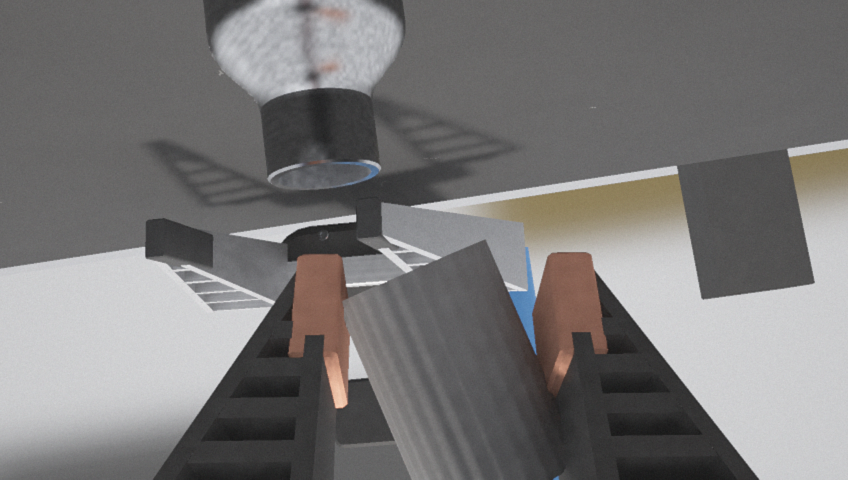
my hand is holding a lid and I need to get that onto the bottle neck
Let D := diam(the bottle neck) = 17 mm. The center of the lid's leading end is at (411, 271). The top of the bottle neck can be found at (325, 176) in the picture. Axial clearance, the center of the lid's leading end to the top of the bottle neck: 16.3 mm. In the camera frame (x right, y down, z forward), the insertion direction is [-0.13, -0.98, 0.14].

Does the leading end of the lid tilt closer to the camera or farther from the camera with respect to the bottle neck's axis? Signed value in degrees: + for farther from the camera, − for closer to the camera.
-4.4
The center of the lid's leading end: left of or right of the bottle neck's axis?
Right
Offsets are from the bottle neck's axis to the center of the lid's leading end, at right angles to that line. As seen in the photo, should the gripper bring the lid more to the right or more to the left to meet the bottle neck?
It should bring it more to the left.
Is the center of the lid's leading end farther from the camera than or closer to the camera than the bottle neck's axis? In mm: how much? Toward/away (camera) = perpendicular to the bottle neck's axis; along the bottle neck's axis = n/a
Closer, 5.4 mm
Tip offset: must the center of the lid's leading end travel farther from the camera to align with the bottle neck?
Yes
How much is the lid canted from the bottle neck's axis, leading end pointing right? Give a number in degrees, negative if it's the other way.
-16.1
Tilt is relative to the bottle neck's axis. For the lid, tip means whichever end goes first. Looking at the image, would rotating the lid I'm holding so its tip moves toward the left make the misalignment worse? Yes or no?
Yes
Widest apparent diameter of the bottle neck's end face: 113 px
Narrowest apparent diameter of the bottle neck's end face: 27 px
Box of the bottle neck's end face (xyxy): [268, 161, 381, 190]
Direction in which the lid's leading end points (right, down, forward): [-0.40, -0.92, 0.04]
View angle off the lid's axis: 89.6°
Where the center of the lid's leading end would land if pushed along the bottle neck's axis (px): (396, 159)
